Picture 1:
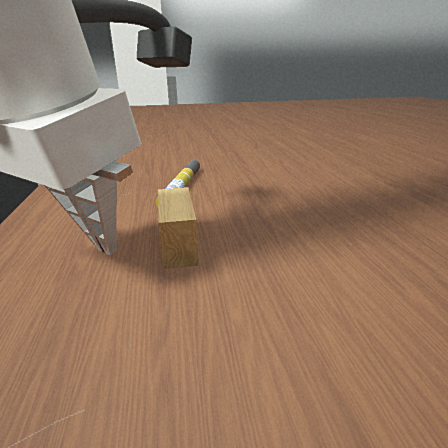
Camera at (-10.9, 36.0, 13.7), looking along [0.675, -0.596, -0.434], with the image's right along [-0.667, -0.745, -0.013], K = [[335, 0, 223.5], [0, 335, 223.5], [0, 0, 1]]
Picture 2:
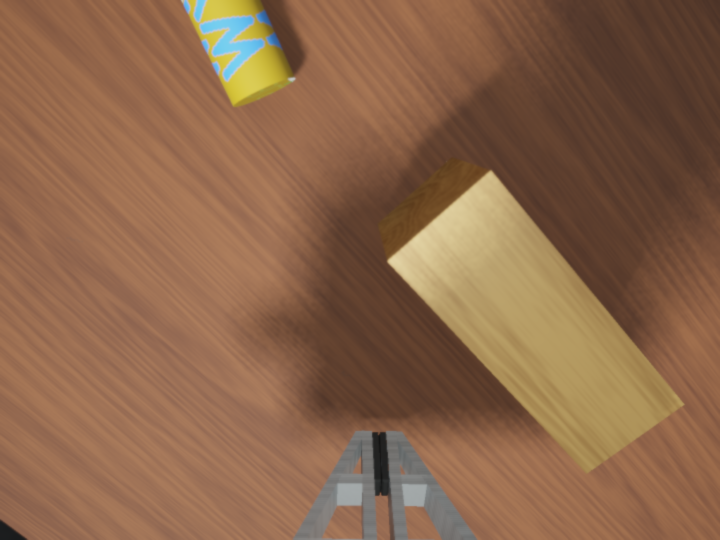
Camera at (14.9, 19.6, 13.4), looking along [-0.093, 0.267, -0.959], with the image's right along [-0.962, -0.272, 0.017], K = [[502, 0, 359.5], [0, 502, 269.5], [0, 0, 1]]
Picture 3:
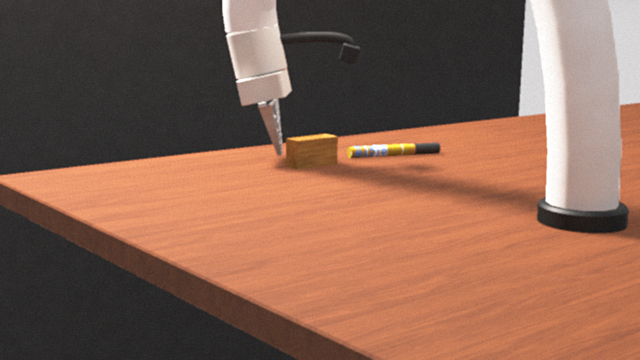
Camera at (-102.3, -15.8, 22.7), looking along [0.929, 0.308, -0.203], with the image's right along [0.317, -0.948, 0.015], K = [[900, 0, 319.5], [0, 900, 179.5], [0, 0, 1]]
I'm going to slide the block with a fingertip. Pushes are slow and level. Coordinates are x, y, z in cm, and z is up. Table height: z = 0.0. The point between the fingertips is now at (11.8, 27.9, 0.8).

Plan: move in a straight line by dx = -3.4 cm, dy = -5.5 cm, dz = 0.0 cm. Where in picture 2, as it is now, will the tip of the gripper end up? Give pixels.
(557, 293)

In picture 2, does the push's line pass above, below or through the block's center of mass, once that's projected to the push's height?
Below it

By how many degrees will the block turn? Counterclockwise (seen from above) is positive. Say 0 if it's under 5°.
46
